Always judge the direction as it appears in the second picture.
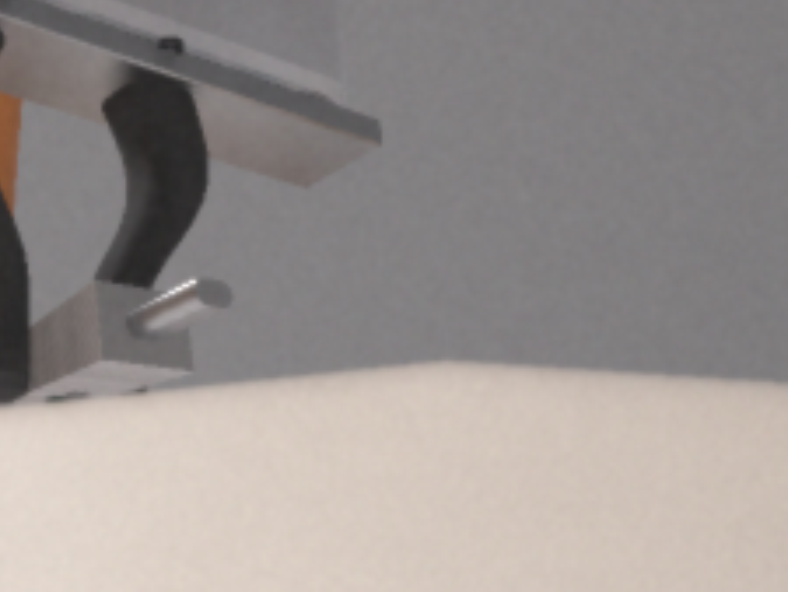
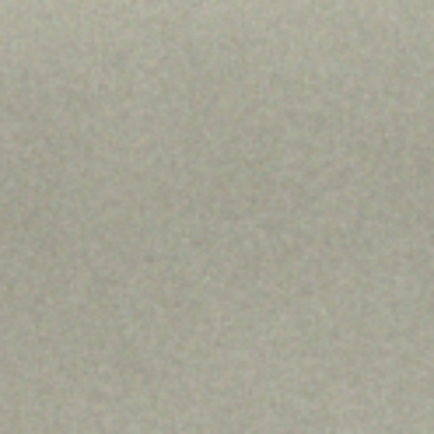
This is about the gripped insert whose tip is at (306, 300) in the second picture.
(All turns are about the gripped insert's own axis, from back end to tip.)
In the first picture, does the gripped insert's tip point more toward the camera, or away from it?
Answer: Toward
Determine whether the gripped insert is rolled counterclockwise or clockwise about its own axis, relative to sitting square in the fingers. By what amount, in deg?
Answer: Clockwise, 6°
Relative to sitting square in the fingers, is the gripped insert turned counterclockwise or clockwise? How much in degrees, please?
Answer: Clockwise, 6°
